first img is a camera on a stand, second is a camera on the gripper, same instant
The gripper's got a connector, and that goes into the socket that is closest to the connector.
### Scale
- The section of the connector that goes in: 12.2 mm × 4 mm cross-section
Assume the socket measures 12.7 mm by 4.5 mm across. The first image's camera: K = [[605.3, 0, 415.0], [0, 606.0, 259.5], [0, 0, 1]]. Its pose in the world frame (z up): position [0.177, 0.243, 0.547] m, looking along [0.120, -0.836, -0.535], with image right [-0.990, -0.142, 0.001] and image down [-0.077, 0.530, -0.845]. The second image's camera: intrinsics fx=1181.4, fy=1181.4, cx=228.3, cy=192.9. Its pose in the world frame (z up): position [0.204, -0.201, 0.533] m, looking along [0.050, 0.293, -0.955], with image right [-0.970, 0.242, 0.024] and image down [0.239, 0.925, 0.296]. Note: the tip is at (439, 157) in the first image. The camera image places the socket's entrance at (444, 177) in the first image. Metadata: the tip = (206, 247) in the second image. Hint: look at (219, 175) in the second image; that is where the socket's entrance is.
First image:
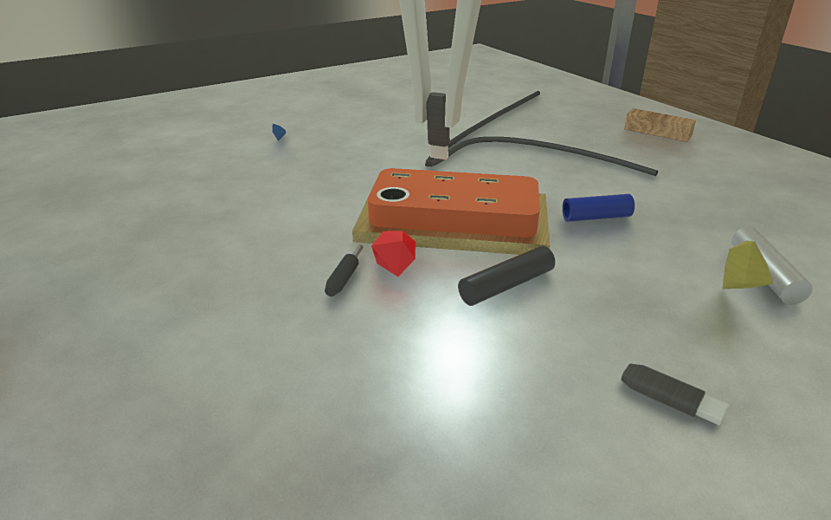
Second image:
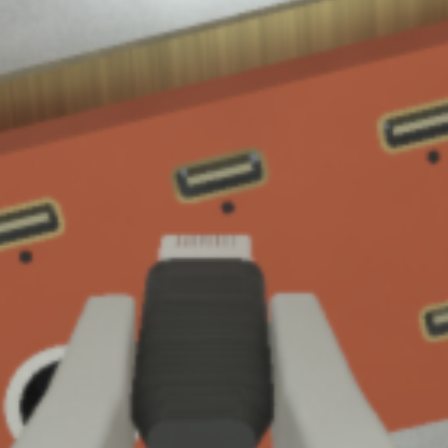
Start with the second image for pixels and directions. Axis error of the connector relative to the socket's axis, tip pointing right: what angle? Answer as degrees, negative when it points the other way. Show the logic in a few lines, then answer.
Tip at (206, 247)
30 mm back along its center line: (203, 362)
If it were straight, that would be at (207, 339)
The difference has a component of 5.3 px left
At about 8.93 px/mm, that's 5.3 / 8.93 = 0.6 mm
Its rear end leans asin(0.6 / 30) = 1° that way, so its tip points right
Final answer: 1
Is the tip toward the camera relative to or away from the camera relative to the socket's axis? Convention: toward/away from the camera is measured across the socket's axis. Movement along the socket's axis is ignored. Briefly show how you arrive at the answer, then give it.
The second image: tip at (206, 247), socket at (219, 175)
The first image: tip at (439, 157), socket at (444, 177)
Let g be the gap along the axis, d the offset away from the second image's camera, and s the offset to the right in the second image
s ≈ -2.3 mm
In the second image it looks 9.7 mm out along the axis: 0.28 g + 0.96 d + 0.02 s = 9.7
In the first image it looks 13.8 mm out along the axis: 0.91 g - 0.4 d - 0.12 s = 13.8
Solving: g = 17.1 mm, d = 5.2 mm
Final answer: Away
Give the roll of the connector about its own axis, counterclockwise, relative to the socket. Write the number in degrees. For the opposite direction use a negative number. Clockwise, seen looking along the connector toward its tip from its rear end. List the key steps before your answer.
Across its tip, its midline runs from (161, 247) to (251, 247)
Matched to the socket, that would run from (162, 257) to (249, 237)
So it's rolled about 14° clockwise
Final answer: -14
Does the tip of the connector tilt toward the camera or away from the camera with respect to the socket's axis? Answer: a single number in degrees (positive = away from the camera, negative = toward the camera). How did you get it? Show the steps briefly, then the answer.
If it were straight, the connector would be seen about 20° from end-on
It's seen about 25° from end-on
Its rear end leans 25 - 20 = 5° away from the camera, so its tip points toward the camera
Final answer: -5
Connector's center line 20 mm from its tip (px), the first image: (438, 130)
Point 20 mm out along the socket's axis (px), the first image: (444, 151)
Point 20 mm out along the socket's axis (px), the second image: (222, 218)
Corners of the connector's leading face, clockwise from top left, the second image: (160, 234), (251, 234), (250, 261), (161, 261)
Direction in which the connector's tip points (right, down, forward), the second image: [-0.01, -0.39, 0.92]
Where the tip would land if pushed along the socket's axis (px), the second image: (205, 209)
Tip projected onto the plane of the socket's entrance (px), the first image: (438, 180)
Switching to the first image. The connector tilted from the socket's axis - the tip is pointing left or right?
Right
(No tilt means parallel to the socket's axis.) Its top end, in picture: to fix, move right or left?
right
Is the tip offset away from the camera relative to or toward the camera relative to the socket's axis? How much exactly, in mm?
Toward, 4.2 mm
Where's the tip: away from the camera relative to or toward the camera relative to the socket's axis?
Toward
